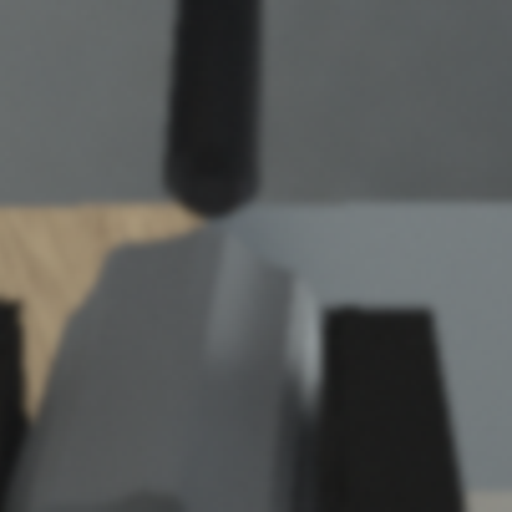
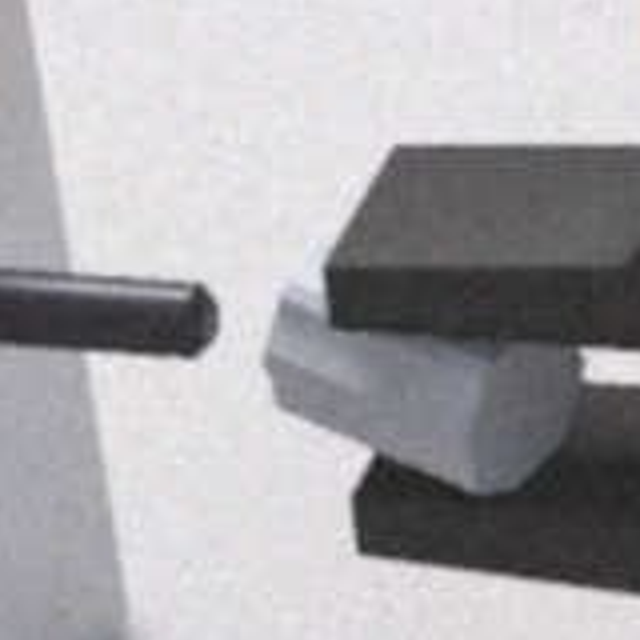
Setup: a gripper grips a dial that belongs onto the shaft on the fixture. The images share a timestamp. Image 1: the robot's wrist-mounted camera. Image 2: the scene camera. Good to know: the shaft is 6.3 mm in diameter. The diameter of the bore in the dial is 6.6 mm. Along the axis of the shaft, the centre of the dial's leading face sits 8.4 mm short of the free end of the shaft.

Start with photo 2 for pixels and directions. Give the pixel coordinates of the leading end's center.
[321, 320]
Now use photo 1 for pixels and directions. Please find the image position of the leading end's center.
[197, 353]
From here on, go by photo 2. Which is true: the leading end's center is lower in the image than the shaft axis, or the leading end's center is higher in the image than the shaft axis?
higher
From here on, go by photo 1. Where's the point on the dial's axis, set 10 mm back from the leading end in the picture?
[171, 484]
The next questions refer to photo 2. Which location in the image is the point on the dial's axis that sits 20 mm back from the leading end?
[523, 403]
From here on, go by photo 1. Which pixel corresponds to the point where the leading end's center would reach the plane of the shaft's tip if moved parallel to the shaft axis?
[203, 221]
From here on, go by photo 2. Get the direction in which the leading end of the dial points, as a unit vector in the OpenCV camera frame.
[-0.87, -0.30, 0.38]
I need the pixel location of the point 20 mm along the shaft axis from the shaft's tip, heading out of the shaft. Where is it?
[452, 339]
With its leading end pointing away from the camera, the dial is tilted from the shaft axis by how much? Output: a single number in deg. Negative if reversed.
+14
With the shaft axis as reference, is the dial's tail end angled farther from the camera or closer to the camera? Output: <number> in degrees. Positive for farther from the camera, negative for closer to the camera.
-14
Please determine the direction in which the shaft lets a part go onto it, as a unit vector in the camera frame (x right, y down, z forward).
[-0.99, -0.06, 0.14]
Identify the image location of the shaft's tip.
[212, 322]
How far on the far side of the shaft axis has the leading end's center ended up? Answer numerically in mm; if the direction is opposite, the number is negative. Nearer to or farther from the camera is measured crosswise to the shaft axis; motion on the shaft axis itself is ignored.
+2
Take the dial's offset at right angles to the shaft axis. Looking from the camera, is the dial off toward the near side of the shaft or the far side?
Far side
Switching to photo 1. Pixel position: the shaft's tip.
[210, 199]
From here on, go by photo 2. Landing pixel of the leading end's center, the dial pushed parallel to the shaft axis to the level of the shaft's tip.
[221, 313]
